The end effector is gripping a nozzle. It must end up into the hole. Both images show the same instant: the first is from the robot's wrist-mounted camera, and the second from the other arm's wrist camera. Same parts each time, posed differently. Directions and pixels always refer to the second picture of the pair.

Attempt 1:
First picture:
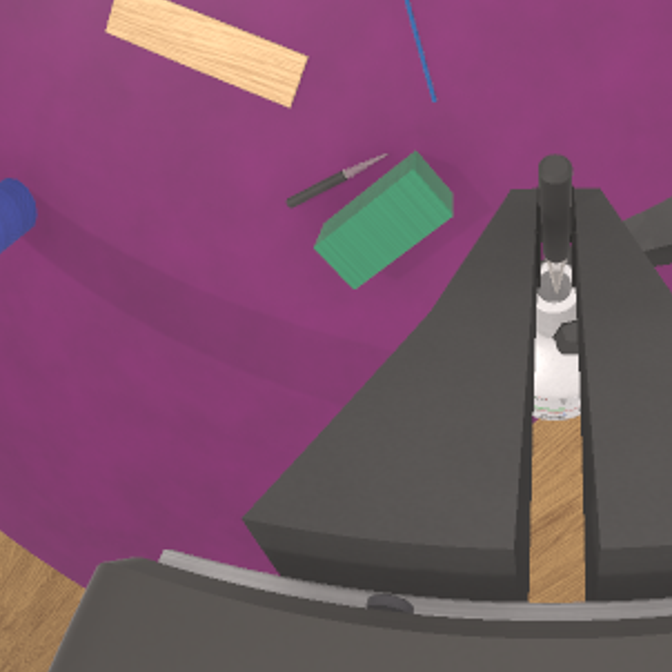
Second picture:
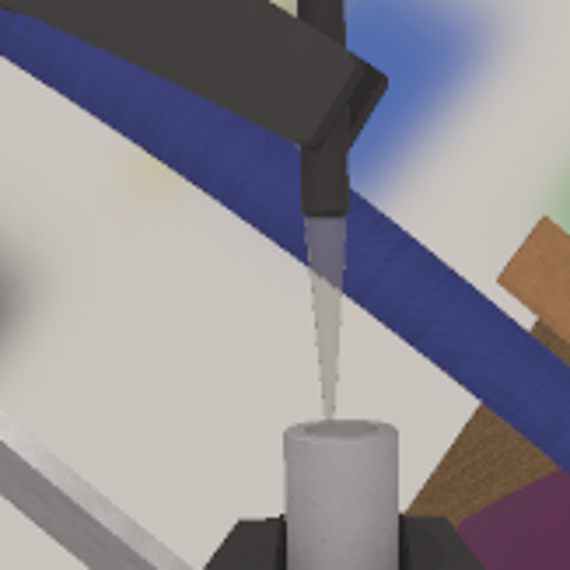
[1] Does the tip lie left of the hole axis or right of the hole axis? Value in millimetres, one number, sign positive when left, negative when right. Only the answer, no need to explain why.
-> +1.7

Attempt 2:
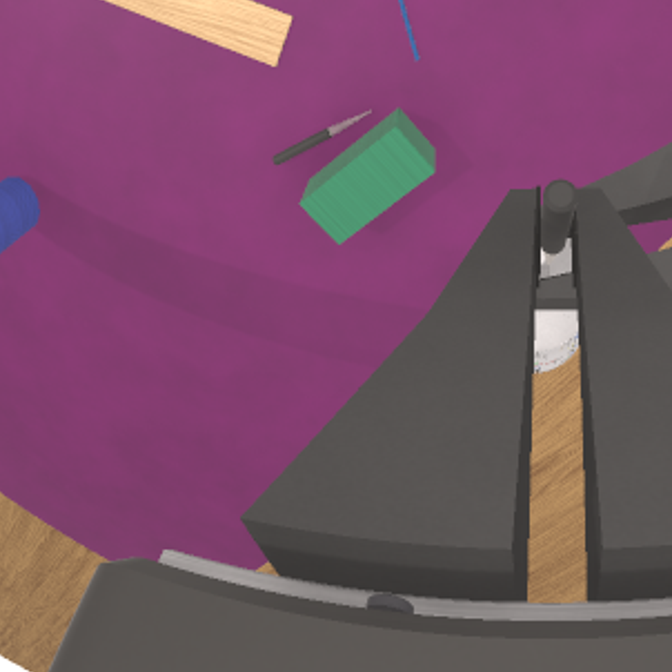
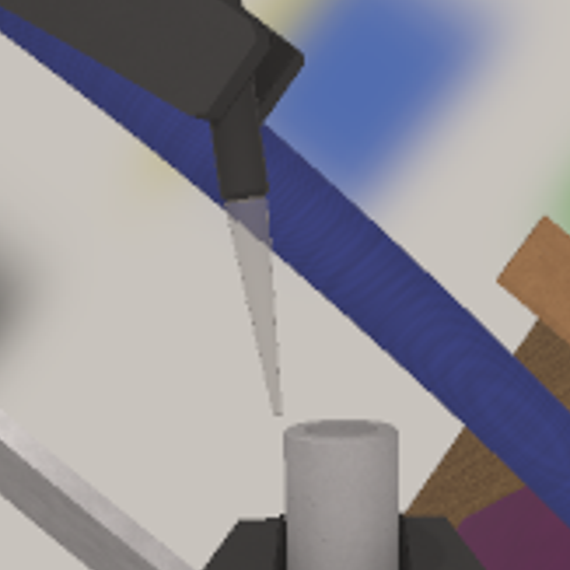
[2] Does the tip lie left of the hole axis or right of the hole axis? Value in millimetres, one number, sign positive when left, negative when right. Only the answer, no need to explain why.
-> +9.0

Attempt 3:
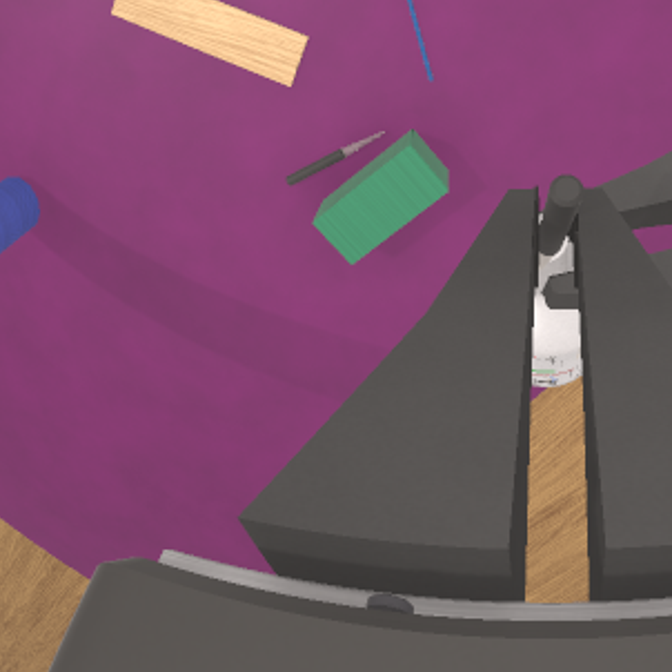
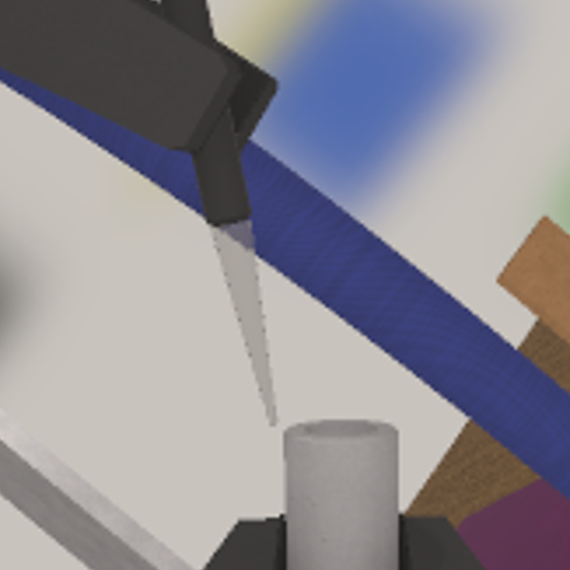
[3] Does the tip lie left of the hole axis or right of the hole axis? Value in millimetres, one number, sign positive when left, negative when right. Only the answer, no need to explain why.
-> +10.0

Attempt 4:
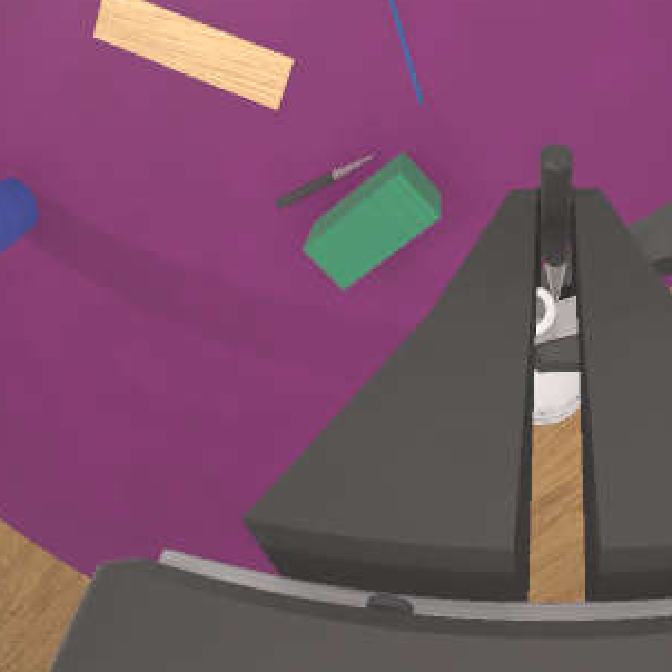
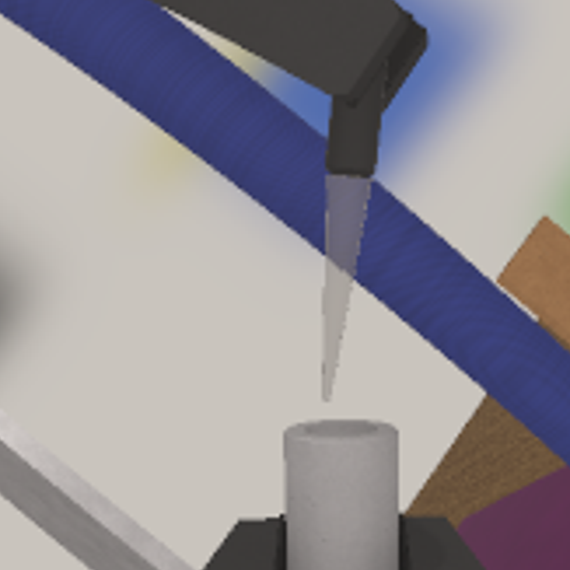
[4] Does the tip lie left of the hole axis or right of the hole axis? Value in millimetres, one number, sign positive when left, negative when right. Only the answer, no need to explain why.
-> +2.0

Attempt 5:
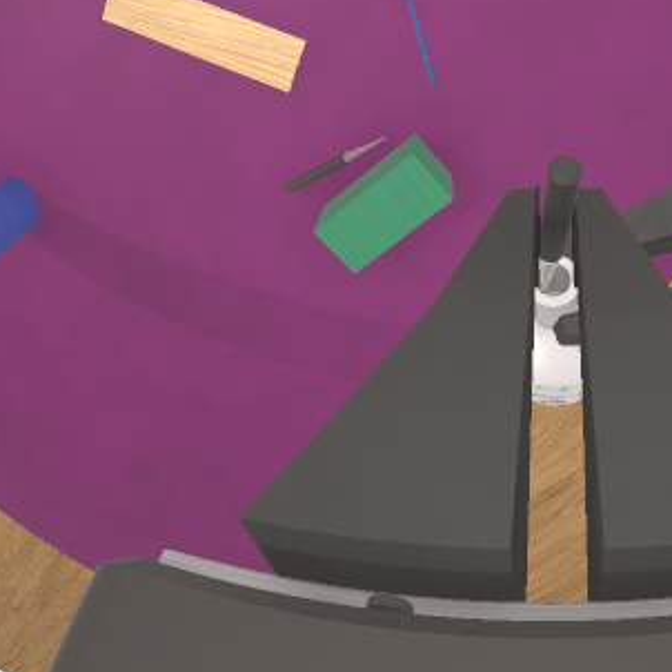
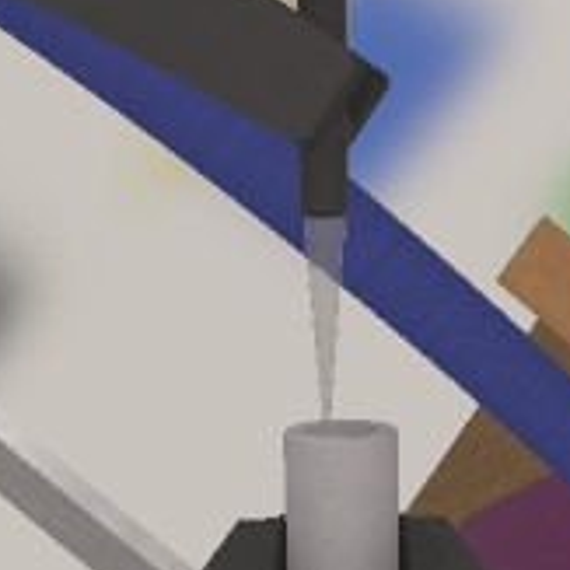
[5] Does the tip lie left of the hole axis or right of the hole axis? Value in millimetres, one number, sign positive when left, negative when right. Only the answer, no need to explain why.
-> +2.1

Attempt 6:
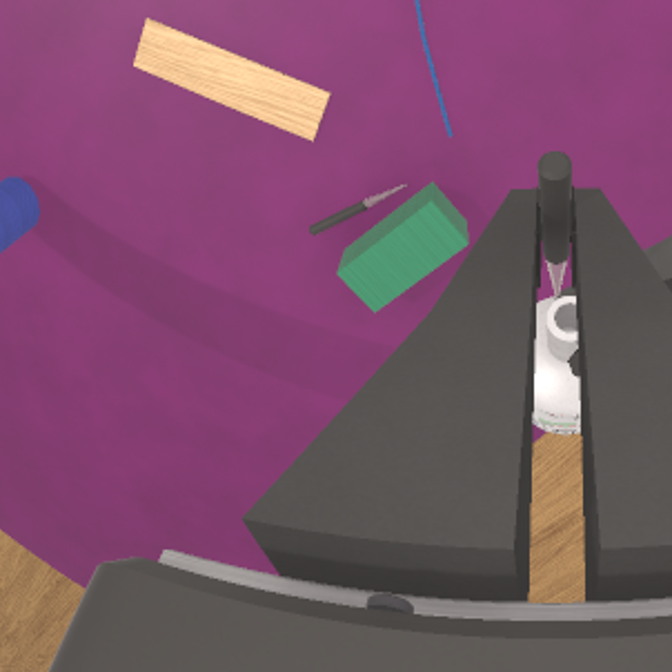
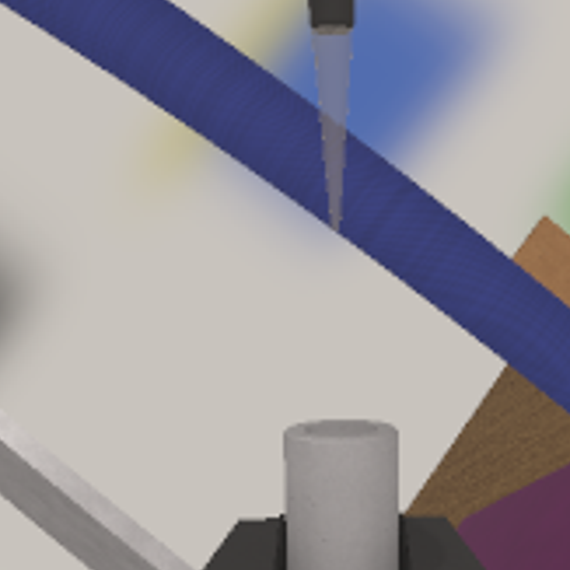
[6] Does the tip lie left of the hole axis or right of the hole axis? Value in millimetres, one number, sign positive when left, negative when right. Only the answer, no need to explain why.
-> +0.3
